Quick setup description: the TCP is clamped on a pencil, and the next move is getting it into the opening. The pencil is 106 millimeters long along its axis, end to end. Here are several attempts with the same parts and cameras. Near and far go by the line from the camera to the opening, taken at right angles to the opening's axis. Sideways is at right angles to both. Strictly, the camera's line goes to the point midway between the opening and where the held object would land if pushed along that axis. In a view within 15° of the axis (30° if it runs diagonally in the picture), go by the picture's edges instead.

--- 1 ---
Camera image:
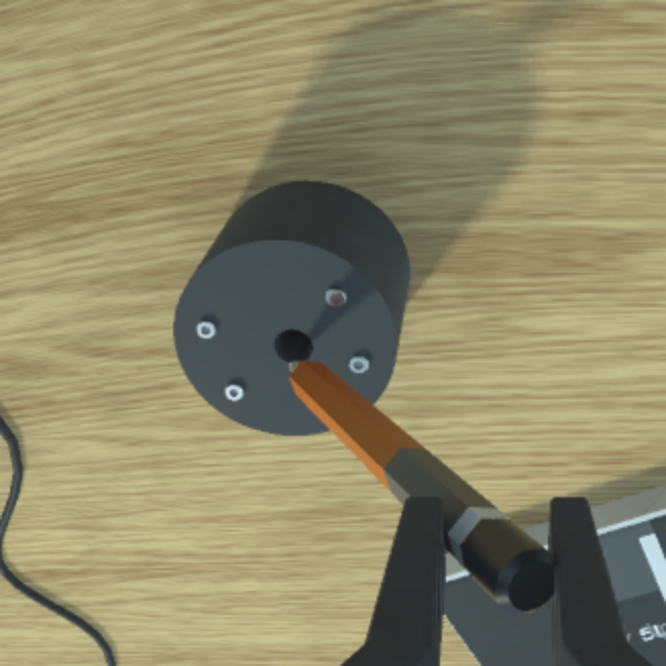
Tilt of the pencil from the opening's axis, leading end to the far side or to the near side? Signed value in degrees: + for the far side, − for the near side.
26
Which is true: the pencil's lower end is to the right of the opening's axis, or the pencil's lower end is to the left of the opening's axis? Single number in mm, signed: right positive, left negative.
1.0

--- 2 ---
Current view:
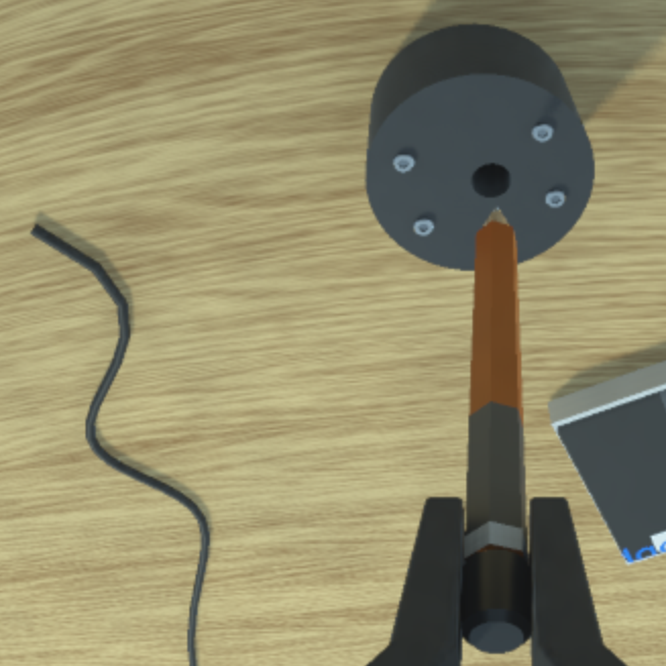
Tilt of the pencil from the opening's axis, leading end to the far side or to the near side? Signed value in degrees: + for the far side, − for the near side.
5
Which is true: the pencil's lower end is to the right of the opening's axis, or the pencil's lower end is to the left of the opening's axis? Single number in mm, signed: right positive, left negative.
0.1

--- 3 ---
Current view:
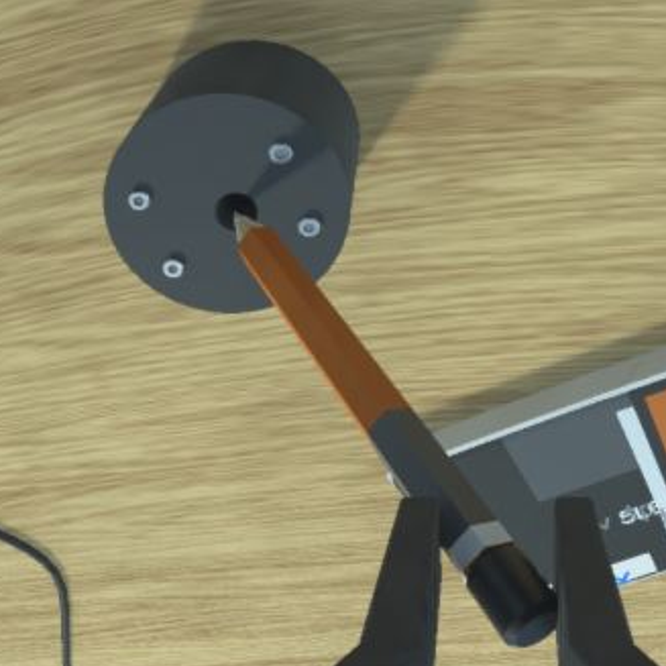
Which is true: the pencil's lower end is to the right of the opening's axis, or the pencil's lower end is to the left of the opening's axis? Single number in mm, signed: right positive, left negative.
0.0

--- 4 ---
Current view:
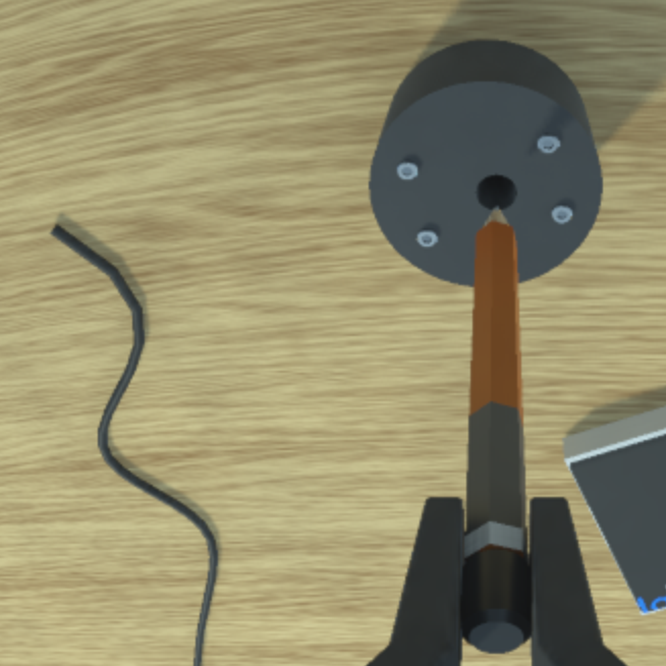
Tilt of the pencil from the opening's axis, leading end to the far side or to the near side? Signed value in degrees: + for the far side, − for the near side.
0
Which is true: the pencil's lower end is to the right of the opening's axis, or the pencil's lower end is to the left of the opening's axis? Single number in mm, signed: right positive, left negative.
0.0

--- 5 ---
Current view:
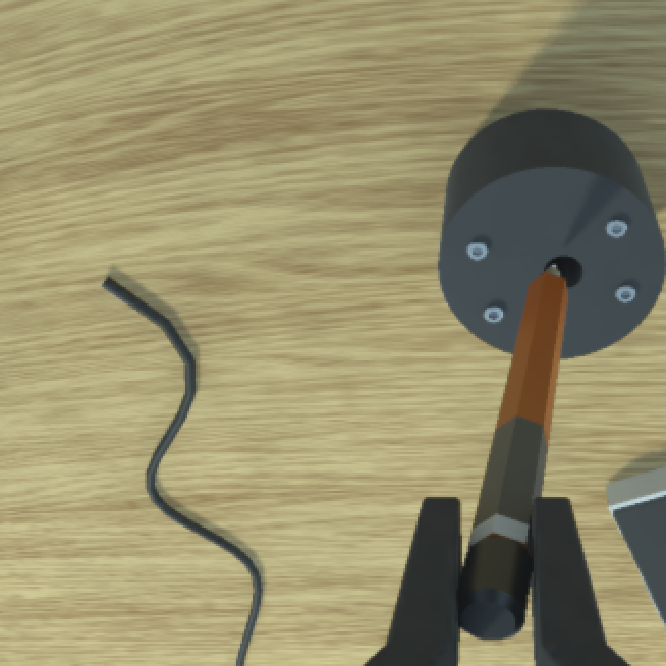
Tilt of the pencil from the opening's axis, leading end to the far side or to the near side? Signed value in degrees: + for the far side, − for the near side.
10
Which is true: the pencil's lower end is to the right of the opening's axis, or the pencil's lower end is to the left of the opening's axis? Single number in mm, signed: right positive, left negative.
-1.9

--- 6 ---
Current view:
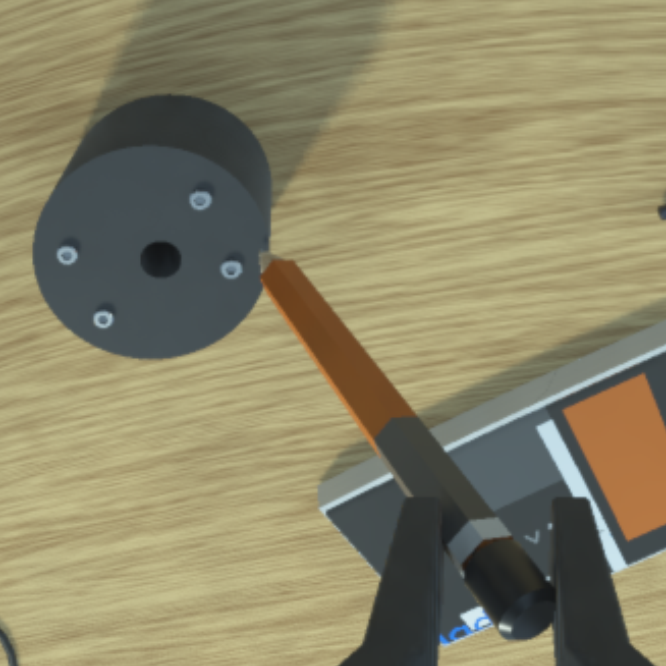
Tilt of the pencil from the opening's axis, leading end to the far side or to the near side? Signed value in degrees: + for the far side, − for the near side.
6
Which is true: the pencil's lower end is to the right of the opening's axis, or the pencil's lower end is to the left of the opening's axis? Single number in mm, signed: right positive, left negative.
19.7

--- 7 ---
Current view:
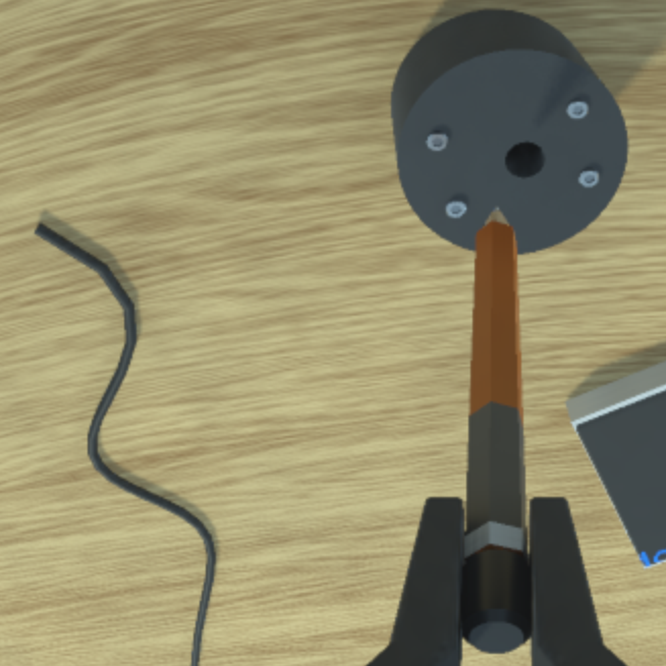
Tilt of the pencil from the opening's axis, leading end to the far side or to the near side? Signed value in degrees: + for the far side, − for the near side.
4
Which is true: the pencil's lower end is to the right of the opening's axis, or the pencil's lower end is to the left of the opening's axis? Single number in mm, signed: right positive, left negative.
-9.0
